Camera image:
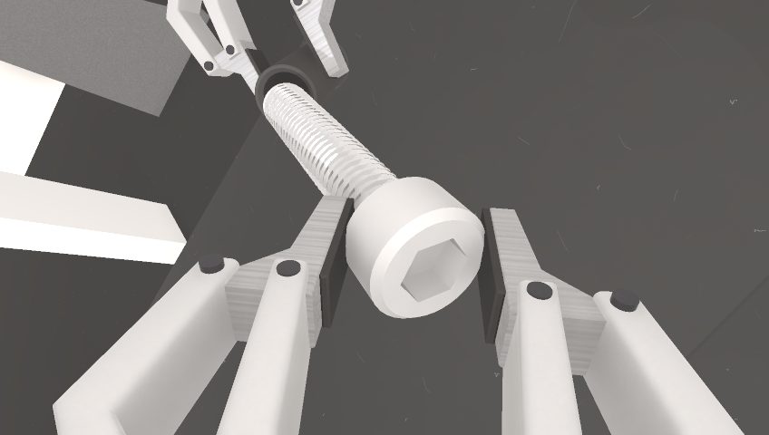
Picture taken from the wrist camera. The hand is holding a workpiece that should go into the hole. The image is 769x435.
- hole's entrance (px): (285, 97)
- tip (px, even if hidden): (285, 105)
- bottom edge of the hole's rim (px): (288, 121)
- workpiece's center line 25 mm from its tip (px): (304, 126)
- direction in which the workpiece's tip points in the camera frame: [-0.45, -0.50, 0.74]
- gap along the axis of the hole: 10.9 mm
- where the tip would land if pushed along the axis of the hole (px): (292, 98)
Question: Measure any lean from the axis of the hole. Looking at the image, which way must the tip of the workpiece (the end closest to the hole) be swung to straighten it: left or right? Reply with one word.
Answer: right
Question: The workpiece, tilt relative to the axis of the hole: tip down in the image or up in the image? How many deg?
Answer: 4 degrees up
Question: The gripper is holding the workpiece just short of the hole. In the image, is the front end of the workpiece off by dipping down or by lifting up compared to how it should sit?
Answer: up
